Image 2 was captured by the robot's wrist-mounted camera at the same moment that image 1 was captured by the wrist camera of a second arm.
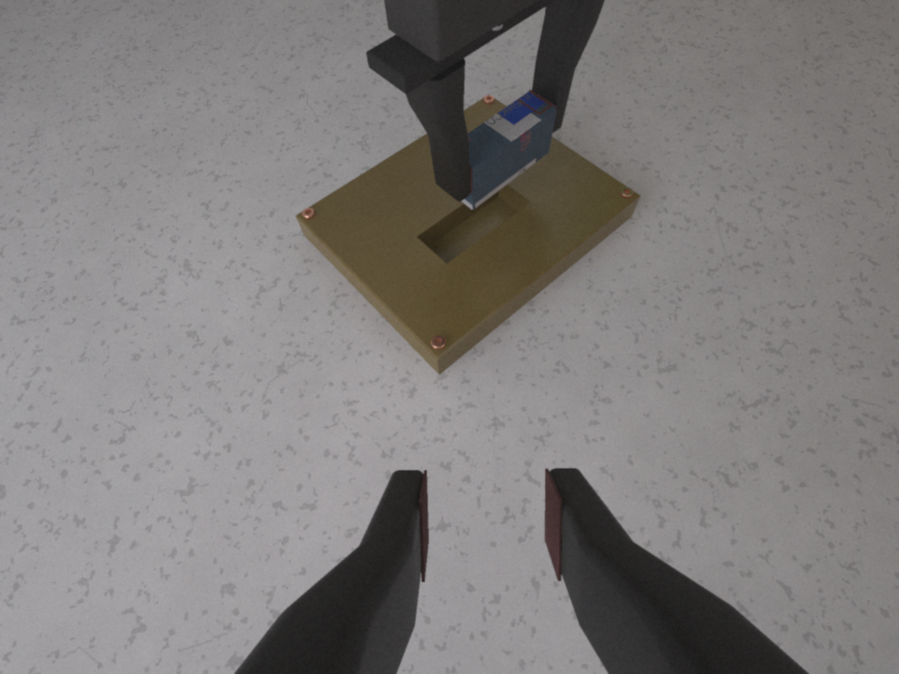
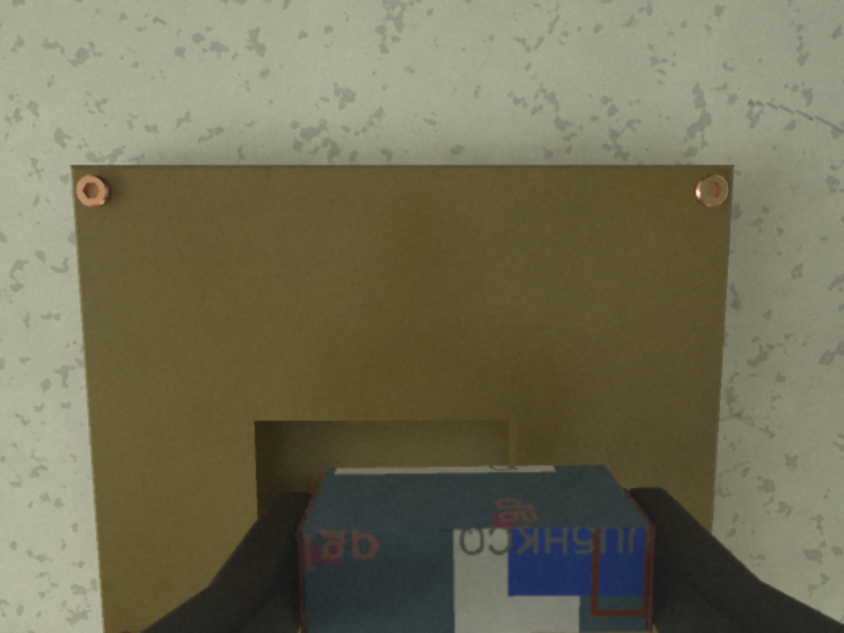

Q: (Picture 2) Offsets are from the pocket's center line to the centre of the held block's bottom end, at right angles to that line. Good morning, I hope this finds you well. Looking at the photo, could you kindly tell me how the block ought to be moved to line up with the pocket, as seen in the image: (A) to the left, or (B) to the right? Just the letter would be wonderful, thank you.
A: A

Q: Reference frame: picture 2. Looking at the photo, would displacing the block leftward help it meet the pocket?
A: Yes

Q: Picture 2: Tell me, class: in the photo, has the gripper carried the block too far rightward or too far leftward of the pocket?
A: It has carried it too far rightward.
